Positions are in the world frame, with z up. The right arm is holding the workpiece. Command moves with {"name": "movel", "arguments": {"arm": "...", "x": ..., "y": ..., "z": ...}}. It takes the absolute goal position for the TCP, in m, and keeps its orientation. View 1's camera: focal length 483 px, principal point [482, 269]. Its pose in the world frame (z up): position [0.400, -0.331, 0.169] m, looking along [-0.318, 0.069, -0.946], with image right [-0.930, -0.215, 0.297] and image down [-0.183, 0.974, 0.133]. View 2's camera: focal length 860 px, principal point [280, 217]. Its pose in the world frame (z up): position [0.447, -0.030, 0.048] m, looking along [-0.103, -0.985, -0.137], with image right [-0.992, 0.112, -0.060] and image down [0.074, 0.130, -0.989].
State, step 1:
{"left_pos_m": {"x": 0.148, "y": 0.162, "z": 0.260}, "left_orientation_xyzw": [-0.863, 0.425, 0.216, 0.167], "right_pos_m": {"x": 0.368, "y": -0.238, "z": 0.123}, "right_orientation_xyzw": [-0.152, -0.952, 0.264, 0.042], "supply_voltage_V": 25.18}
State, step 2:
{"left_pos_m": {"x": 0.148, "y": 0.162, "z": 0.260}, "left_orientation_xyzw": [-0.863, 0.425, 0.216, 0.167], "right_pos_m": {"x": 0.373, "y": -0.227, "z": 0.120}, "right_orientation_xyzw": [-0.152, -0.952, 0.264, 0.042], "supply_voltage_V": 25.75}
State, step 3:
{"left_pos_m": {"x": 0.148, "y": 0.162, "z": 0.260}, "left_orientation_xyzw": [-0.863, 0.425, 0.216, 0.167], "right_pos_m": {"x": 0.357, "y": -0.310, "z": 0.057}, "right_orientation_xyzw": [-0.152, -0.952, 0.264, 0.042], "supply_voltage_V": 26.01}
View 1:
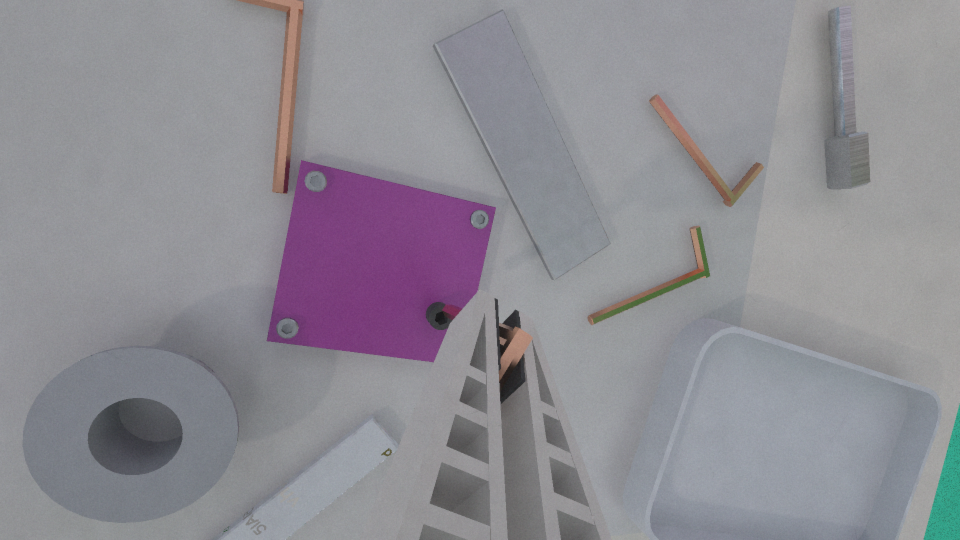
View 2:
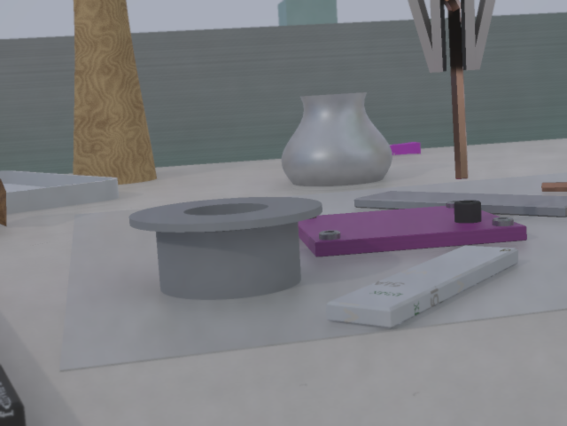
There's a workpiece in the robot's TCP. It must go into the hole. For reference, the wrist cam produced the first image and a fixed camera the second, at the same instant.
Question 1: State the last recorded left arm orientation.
[-0.863, 0.425, 0.216, 0.167]

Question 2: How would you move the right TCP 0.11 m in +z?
{"name": "movel", "arguments": {"arm": "right", "x": 0.357, "y": -0.310, "z": 0.167}}
